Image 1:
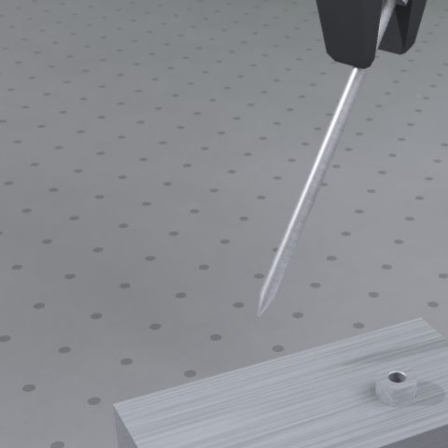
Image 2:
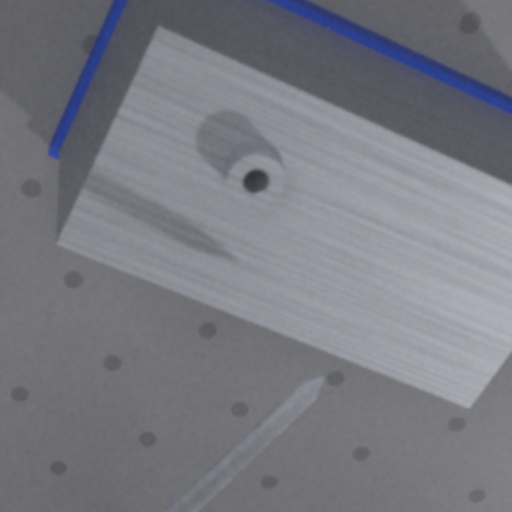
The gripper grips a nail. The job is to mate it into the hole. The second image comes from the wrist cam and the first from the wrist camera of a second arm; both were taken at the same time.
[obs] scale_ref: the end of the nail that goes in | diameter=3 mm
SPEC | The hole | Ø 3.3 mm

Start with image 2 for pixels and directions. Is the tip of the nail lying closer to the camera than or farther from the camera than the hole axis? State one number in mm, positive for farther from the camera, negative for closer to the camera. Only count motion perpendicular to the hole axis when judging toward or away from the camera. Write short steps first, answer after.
Image 2: tip at (323, 377), hole at (255, 182)
Image 1: tip at (258, 316), hole at (397, 376)
Let g be the gap along the axis, d the offset away from image 2's camera, and s the offset to the right in image 2
s ≈ 4.0 mm
In image 2 it looks 27.9 mm out along the axis: 0.45 g + 0.89 d - 0.02 s = 27.9
In image 1 it looks 9.2 mm out along the axis: 0.82 g + 0.17 d - 0.55 s = 9.2
Solving: g = 8.2 mm, d = 27.3 mm
=> 27.3

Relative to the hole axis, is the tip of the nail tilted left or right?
right

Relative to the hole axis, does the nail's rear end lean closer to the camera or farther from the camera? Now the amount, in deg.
closer, 11 degrees
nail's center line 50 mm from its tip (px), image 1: (360, 68)
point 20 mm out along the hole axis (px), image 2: (268, 257)
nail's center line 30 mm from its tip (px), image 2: (212, 481)
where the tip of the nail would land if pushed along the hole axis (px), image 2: (316, 345)
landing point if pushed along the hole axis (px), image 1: (259, 353)

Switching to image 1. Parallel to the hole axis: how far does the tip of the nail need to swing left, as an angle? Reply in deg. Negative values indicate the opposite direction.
-21

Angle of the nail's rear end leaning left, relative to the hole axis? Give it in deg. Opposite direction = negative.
-21
